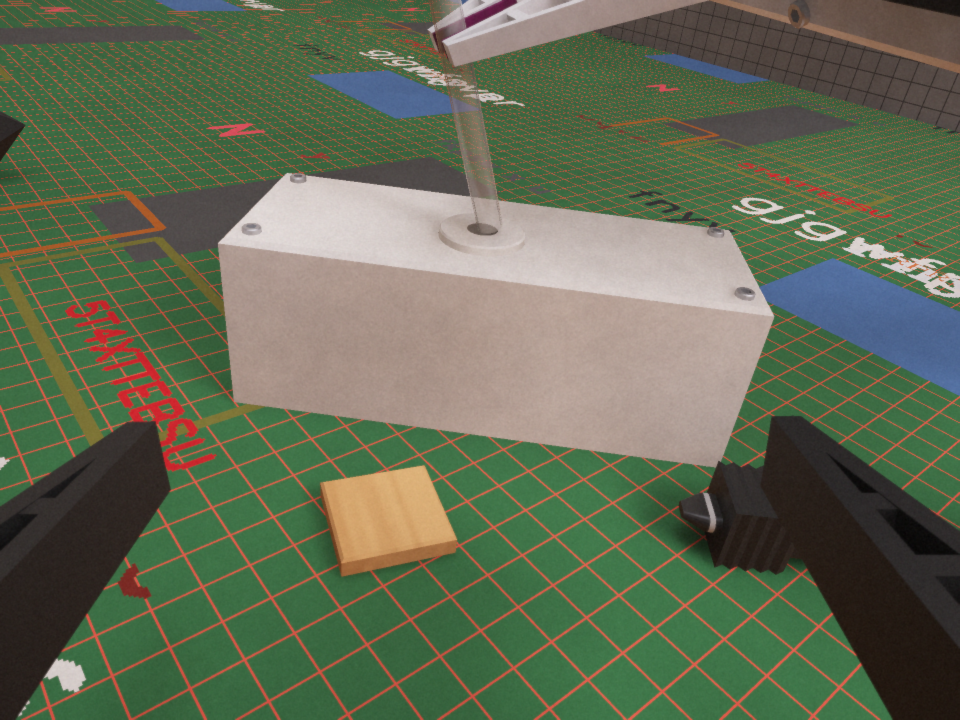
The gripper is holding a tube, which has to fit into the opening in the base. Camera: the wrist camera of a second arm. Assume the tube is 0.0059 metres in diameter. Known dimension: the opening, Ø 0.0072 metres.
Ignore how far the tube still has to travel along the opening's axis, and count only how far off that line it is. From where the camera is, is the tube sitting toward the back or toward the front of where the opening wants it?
front
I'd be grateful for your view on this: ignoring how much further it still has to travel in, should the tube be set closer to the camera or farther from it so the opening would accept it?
farther
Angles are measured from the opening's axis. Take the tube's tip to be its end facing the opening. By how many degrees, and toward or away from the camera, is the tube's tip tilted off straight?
10 degrees, away from the camera.
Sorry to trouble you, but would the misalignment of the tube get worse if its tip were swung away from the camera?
Yes
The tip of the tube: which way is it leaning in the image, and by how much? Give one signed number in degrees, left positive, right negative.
-16°
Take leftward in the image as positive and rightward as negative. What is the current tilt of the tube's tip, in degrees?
-16°
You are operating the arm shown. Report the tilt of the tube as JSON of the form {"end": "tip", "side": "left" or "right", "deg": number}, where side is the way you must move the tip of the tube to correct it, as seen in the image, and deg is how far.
{"end": "tip", "side": "left", "deg": 16}
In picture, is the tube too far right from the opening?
Yes
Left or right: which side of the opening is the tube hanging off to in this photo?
right
